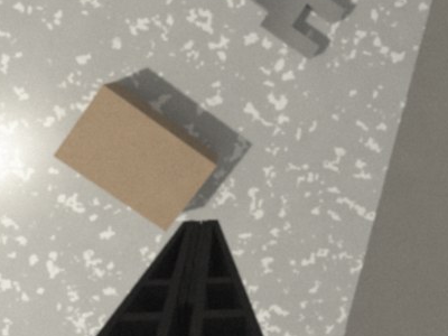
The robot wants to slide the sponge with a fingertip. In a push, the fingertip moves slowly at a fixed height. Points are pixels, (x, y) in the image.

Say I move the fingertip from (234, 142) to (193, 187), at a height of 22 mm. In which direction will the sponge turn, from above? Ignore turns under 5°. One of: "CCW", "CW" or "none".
CW
